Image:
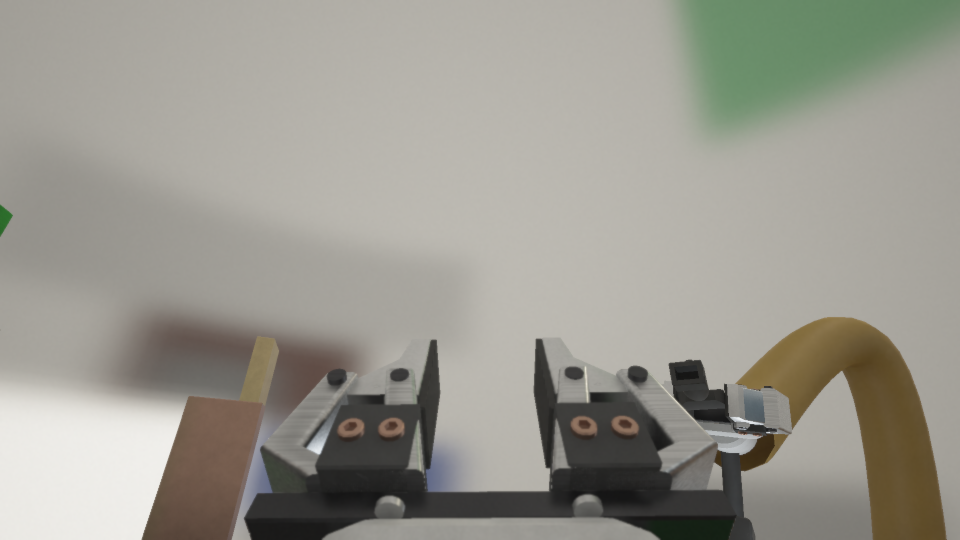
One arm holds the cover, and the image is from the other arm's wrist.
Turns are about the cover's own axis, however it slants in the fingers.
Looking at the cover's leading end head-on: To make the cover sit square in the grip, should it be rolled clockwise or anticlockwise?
clockwise
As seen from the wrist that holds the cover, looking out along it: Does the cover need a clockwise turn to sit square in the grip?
no
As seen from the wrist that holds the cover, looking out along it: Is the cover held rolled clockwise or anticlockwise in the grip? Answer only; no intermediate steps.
clockwise
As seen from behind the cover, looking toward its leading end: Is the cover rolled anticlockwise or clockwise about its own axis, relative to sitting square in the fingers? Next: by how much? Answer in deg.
clockwise, 9°
